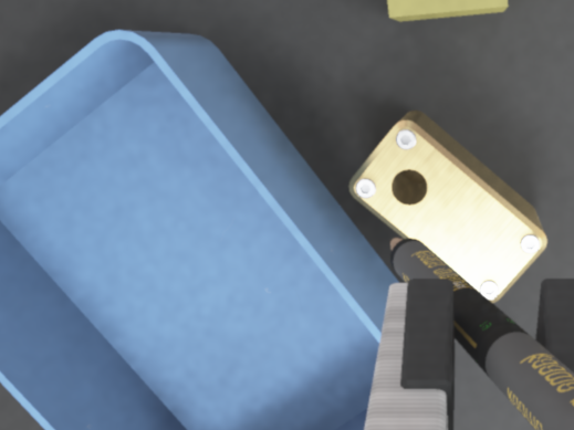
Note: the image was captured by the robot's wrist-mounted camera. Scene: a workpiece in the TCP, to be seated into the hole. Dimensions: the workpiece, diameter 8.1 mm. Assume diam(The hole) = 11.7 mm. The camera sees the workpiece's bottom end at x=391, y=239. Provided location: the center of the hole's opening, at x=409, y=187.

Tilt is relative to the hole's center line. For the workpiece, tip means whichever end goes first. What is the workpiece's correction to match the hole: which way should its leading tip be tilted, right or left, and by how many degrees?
Right, 18 degrees
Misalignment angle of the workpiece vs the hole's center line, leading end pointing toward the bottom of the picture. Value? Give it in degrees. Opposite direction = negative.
0
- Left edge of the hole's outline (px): x=391, y=187
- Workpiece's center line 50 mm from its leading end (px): x=457, y=305
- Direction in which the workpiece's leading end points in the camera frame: [-0.31, -0.26, 0.92]
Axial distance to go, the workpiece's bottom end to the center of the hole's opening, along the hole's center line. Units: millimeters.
Unclear from nearly end-on: about 64 to 91 mm. A look from the side would settle it.
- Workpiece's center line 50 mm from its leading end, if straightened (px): x=362, y=309
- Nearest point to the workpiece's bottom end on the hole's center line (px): x=381, y=247
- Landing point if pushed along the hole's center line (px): x=416, y=181
